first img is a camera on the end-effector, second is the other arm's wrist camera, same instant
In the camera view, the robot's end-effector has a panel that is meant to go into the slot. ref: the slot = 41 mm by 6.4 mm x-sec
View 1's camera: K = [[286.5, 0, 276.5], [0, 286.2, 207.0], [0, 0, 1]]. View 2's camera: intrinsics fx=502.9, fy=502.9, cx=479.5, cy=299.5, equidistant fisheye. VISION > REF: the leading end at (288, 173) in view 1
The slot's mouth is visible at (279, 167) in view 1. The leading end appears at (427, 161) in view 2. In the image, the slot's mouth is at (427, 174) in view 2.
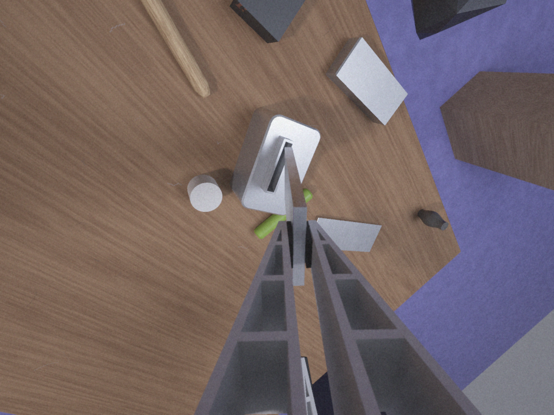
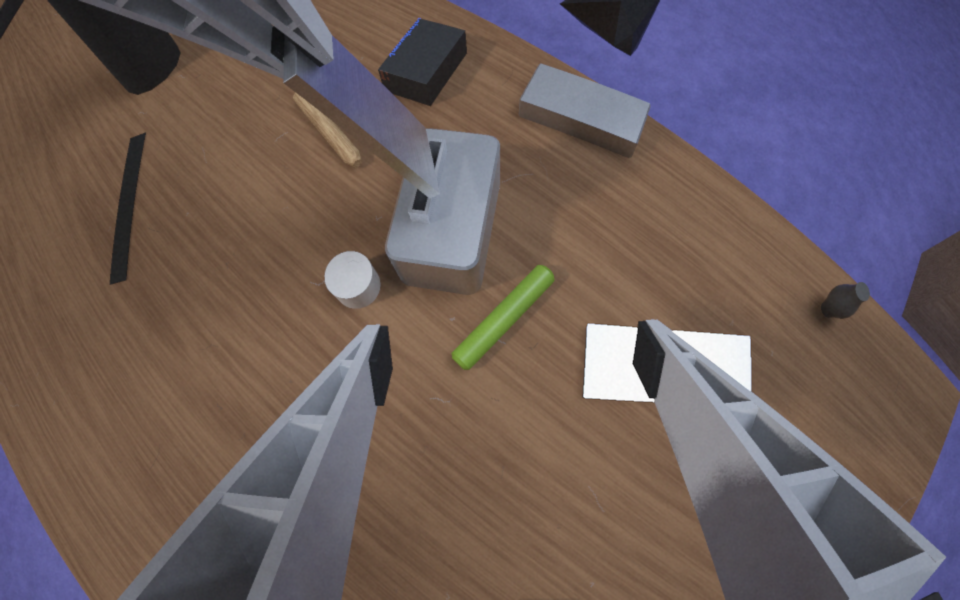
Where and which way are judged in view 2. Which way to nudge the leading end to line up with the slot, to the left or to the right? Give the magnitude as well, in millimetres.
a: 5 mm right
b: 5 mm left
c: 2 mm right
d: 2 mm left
d
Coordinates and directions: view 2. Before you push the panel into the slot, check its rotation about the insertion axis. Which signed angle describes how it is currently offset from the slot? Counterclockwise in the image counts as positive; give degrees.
+23°
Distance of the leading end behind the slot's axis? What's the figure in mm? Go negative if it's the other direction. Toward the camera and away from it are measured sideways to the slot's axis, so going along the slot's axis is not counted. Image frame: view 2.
-1
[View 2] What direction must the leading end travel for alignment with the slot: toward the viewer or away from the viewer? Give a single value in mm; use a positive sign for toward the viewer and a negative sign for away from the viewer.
-1
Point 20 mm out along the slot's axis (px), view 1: (290, 176)
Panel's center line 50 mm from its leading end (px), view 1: (292, 201)
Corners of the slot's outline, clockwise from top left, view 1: (285, 141), (292, 143), (273, 192), (266, 190)
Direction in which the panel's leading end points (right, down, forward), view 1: [-0.01, -0.43, 0.90]
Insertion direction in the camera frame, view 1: [-0.37, -0.42, 0.83]
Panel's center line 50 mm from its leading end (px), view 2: (369, 109)
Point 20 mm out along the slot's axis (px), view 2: (421, 152)
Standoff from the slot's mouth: 13 mm
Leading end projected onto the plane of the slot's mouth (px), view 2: (430, 175)
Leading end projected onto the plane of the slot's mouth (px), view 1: (281, 168)
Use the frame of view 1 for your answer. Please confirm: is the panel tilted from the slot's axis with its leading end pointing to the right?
Yes
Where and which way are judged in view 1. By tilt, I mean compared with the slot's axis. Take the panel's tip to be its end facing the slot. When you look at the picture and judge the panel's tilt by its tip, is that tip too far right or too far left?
The tip is too far right.
